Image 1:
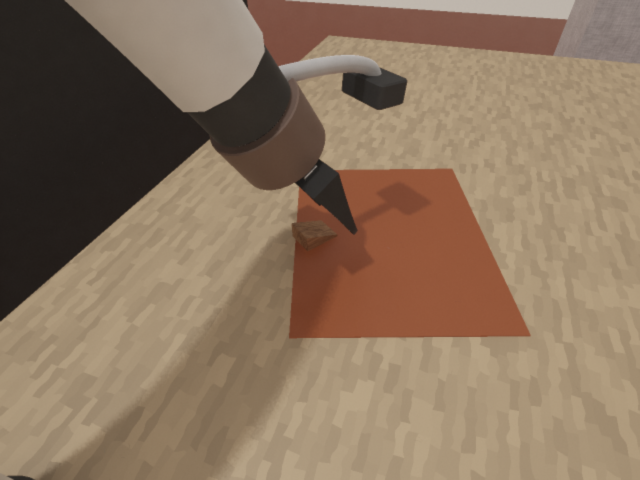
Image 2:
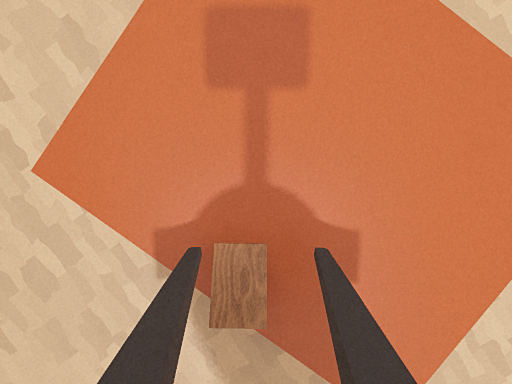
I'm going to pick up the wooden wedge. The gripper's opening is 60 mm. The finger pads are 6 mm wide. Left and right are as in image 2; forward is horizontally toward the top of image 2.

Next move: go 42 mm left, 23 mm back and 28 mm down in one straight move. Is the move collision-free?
No.
